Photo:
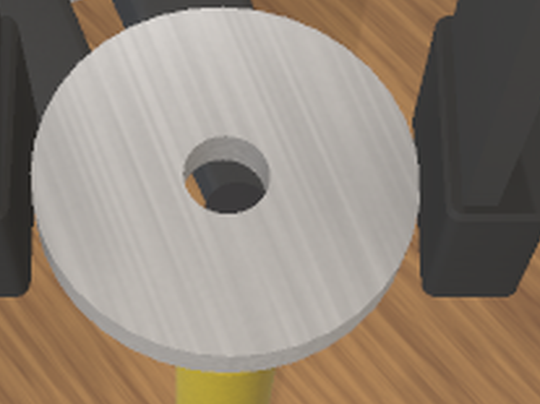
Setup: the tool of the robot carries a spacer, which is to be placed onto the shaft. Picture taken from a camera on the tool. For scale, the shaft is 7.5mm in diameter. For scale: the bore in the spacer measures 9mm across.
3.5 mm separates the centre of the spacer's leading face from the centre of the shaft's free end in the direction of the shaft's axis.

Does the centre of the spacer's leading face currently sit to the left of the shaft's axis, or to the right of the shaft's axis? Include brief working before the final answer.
Leading end at [224, 197], shaft at [238, 212]
Gap along the axis ≈ 3.5 mm
Pushed straight on, it lands at [223, 213]
Its miss has a component of 15.0 px to the left
Scale that way ≈ 9.19 px/mm
Offset = 15.0 / 9.19 = 1.6 mm
Final answer: left

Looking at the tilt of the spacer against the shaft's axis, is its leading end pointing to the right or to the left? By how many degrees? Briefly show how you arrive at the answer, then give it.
Leading end at [224, 197]
10 mm back along its center line: [229, 148]
If it were straight, that would be at [227, 147]
The difference has a component of 2.6 px to the right
At about 10.07 px/mm, that's 2.6 / 10.07 = 0.3 mm
Its rear end leans asin(0.3 / 10) = 2° that way, so its leading end points to the left
Final answer: left, 2 deg

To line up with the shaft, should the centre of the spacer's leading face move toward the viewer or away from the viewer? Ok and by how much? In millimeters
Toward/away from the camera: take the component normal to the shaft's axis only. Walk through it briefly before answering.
Leading end at [224, 197], shaft at [238, 212]
Gap along the axis ≈ 3.5 mm
Pushed straight on, it lands at [223, 213]
Its miss has a component of 1.5 px toward the viewer
Scale that way ≈ 8.21 px/mm
Offset = 1.5 / 8.21 = 0.2 mm
Final answer: away, 0.2 mm

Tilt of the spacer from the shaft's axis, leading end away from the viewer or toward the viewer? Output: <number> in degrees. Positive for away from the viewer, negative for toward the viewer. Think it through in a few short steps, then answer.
If it were straight, the spacer would be seen about 29° from end-on
It's seen about 28° from end-on
Its rear end leans 29 - 28 = 1° toward the viewer, so its leading end points away from the viewer
Final answer: 1

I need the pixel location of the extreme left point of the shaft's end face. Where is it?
[203, 210]

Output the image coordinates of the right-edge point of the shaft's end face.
[272, 215]

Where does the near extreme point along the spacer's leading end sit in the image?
[211, 372]

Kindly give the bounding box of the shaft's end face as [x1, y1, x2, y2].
[203, 182, 272, 243]

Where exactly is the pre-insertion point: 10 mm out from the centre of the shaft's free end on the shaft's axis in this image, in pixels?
[242, 164]
